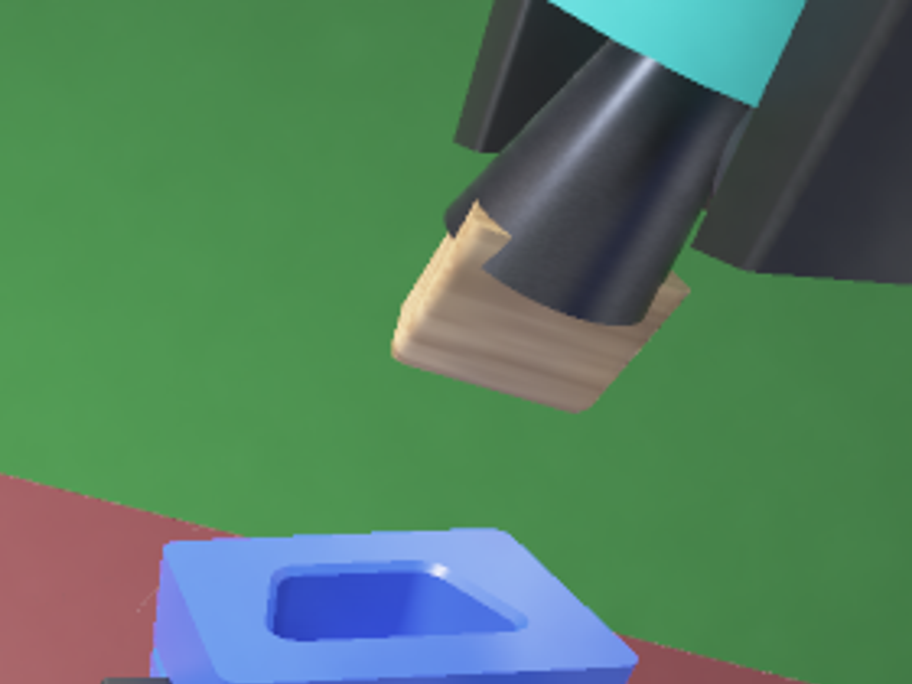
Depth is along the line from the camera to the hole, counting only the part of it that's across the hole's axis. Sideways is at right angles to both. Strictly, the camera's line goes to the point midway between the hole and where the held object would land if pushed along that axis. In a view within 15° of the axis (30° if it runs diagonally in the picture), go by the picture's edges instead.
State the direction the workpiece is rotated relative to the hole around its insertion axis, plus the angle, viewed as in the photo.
clockwise, 5°

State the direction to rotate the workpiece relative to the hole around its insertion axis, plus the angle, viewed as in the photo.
counterclockwise, 5°

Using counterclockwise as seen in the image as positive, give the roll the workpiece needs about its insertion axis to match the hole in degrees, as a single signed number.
5

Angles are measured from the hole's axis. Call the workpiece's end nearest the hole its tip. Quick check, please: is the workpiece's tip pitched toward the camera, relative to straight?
No

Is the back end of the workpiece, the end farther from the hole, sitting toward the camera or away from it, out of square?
Toward the camera

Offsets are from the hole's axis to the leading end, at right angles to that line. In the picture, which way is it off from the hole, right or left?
right

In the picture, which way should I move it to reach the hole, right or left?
left

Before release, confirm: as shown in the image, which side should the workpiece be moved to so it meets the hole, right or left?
Left

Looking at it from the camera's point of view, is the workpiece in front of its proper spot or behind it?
behind

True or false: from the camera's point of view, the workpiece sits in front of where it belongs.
False

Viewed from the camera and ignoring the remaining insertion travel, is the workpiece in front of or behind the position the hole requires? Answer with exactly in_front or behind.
behind

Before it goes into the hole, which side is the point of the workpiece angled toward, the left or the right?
It's angled toward the left.

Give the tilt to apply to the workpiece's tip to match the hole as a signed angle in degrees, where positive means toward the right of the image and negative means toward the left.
+20°

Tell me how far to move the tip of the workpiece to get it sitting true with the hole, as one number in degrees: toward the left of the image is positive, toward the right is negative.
-20°
